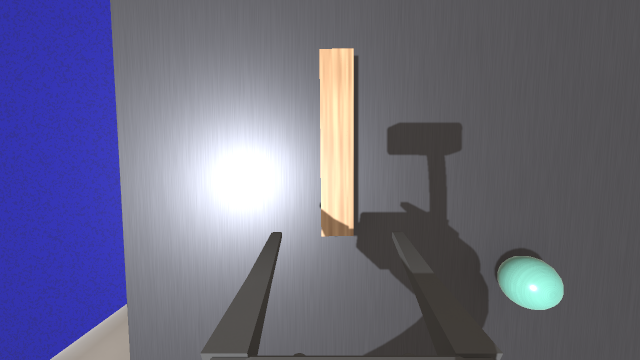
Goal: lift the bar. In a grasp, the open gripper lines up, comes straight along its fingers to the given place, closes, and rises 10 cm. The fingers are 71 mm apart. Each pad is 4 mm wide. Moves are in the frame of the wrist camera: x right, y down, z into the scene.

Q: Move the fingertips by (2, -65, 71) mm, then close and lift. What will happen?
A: It's held firmly, and lifts cleanly.

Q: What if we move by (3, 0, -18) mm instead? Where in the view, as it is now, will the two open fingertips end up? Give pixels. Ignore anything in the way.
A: (282, 241) and (407, 241)

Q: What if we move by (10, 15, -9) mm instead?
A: (296, 262) and (413, 262)

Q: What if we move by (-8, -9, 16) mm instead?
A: (273, 216) and (373, 215)

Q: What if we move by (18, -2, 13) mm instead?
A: (310, 227) and (412, 227)
